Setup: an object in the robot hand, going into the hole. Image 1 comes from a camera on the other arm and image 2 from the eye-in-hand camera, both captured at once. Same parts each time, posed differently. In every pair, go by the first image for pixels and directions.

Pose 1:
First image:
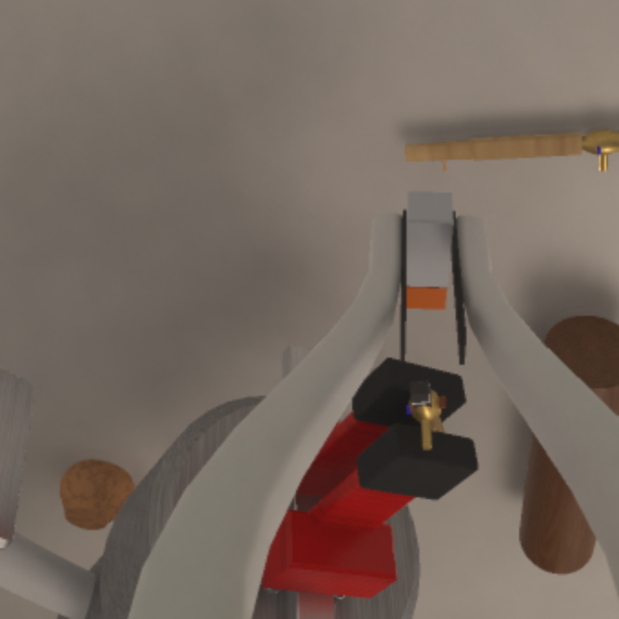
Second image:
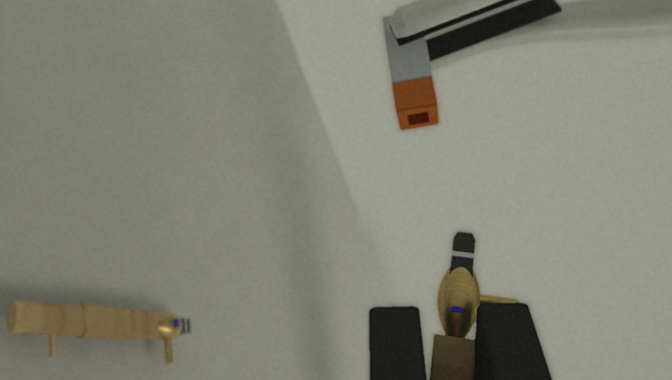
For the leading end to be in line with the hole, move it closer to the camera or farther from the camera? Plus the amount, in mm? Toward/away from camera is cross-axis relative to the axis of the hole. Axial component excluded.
4.7 mm farther
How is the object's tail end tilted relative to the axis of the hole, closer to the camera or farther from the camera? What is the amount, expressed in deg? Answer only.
16° farther

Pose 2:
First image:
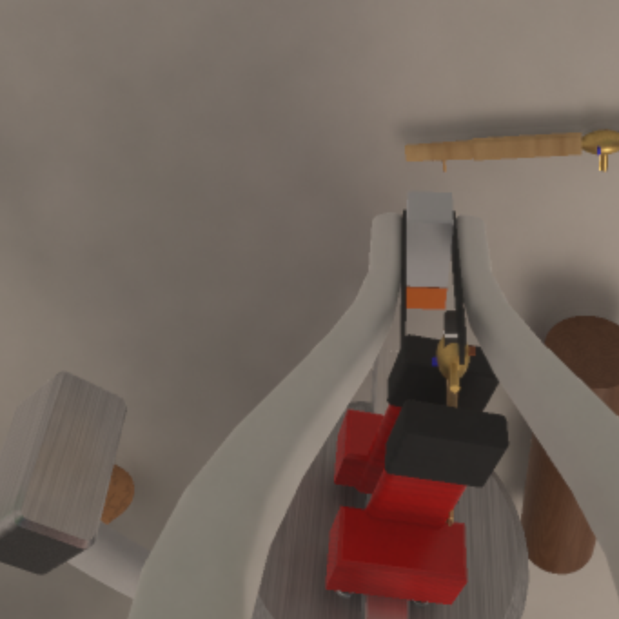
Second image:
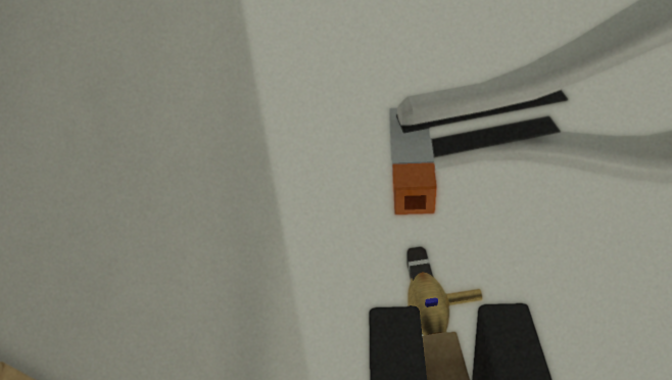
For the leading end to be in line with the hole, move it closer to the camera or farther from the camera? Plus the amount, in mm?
1.0 mm closer
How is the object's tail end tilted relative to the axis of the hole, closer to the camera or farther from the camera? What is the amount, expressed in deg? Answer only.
8° closer

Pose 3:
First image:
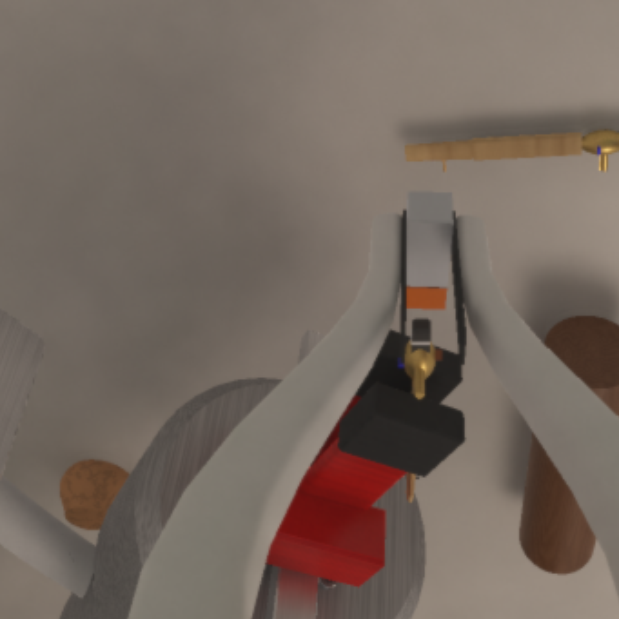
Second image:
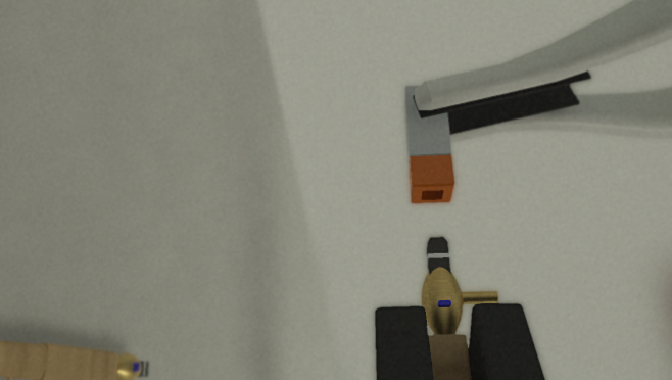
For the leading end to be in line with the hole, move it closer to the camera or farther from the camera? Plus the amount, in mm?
0.0 mm
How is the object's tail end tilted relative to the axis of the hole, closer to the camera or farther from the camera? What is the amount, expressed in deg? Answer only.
0°

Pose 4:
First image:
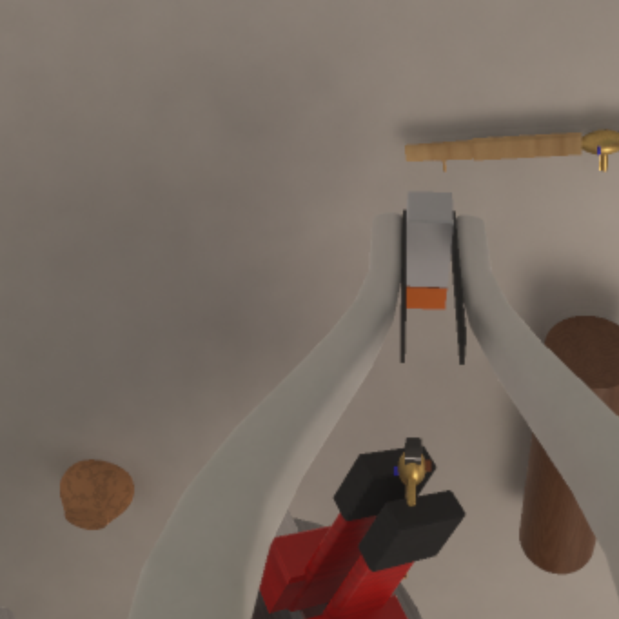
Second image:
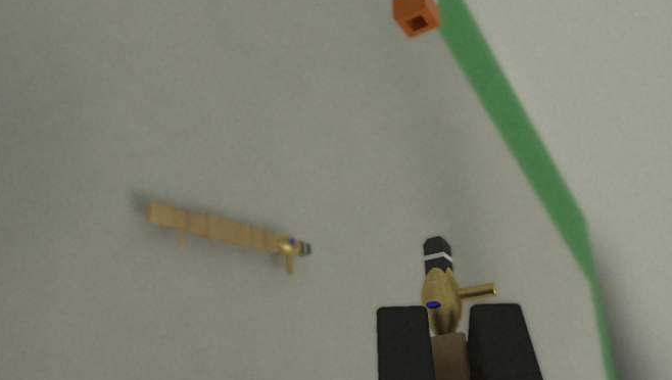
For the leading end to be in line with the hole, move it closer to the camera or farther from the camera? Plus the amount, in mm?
0.1 mm closer
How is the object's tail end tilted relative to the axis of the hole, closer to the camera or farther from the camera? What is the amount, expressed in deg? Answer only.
0°

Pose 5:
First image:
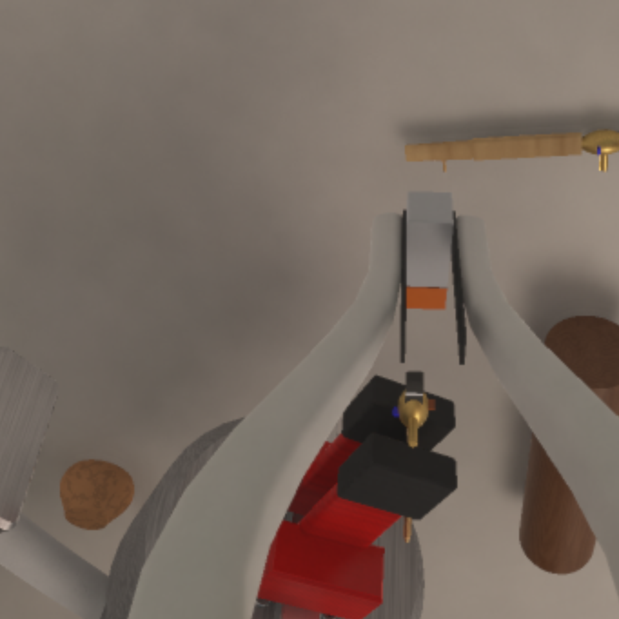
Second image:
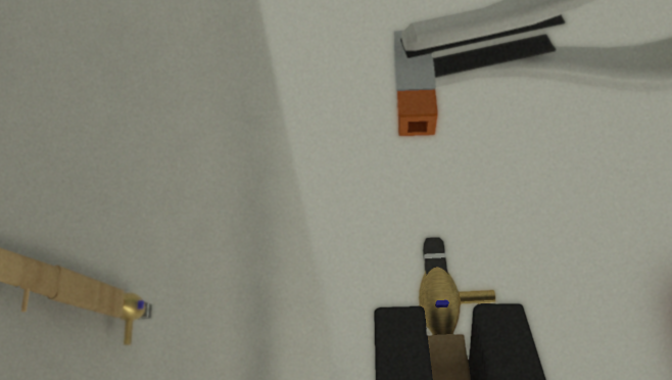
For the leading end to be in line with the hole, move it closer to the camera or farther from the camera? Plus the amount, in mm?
0.9 mm farther
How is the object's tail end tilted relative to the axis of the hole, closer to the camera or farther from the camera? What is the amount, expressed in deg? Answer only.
1° closer

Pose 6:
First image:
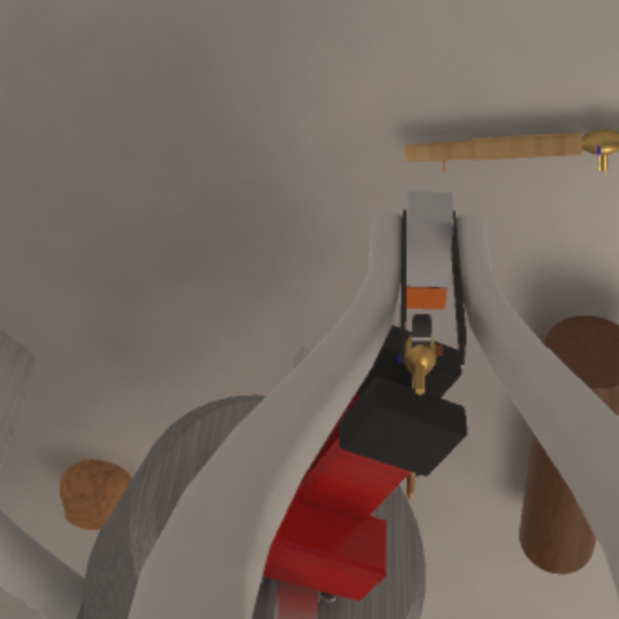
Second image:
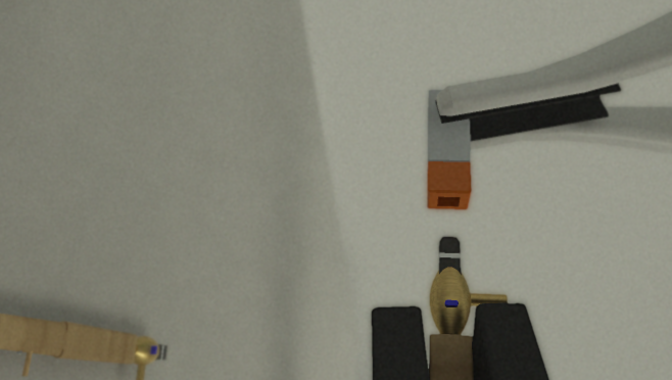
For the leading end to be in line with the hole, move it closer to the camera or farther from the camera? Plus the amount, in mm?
0.0 mm
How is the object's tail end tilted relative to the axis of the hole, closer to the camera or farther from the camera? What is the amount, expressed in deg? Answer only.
0°
